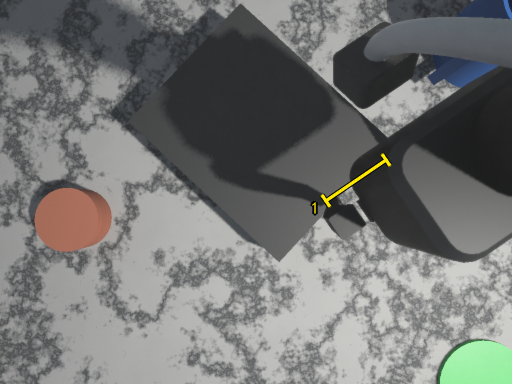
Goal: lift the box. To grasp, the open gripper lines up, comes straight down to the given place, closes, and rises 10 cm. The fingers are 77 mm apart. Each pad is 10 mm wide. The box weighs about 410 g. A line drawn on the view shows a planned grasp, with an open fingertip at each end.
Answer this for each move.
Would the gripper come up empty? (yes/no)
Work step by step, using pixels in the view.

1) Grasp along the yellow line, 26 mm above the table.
Open fingertips: [325, 200] and [386, 159]
Way in: a finger hits the box at [328, 197].
Answer: yes
